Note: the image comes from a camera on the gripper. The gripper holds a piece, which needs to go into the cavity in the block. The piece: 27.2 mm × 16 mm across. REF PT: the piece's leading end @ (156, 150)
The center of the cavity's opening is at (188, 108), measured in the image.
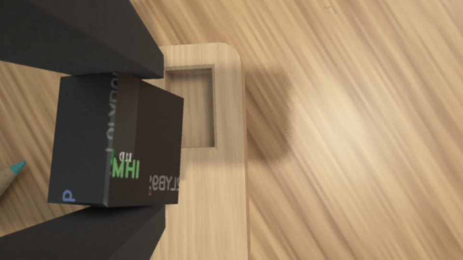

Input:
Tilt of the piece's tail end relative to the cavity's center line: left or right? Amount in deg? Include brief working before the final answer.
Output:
Leading end at (156, 150)
20 mm back along its center line: (102, 141)
If it were straight, that would be at (125, 156)
The difference has a component of 24.6 px left
At about 4.39 px/mm, that's 24.6 / 4.39 = 5.6 mm
Its tail end leans asin(5.6 / 20) = 16° that way, so its leading end points right
So: Left, 16 deg
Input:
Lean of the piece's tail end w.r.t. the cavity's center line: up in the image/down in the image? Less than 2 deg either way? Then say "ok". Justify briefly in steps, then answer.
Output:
Leading end at (156, 150)
20 mm back along its center line: (102, 141)
If it were straight, that would be at (125, 156)
The difference has a component of 14.6 px up in the image
At about 4.62 px/mm, that's 14.6 / 4.62 = 3.2 mm
Its tail end leans asin(3.2 / 20) = 9° that way, so its leading end points down in the image
So: Up
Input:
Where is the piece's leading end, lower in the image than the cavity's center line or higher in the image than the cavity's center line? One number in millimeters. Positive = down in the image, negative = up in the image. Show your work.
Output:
Leading end at (156, 150), cavity at (188, 108)
Gap along the axis ≈ 38.3 mm
Pushed straight in, it lands at (191, 144)
Its miss has a component of 35.7 px down in the image
Scale that way ≈ 2.75 px/mm
Offset = 35.7 / 2.75 = 13.0 mm
So: 13.0
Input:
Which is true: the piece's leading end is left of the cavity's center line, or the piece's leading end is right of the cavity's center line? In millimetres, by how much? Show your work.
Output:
Leading end at (156, 150), cavity at (188, 108)
Gap along the axis ≈ 38.3 mm
Pushed straight in, it lands at (191, 144)
Its miss has a component of 2.6 px right
Scale that way ≈ 2.69 px/mm
Offset = 2.6 / 2.69 = 1.0 mm
So: Right, 1.0 mm
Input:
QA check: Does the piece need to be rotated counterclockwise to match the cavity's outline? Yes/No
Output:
Yes
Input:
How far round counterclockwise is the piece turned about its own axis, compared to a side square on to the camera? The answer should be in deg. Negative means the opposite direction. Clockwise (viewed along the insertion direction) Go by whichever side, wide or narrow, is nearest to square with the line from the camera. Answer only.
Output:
9
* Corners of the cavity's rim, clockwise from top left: (163, 70), (211, 67), (214, 147), (166, 148)
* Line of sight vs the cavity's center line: 15 deg
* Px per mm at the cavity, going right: 2.7
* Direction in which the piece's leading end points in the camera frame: [0.41, 0.15, 0.90]
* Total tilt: 19 deg
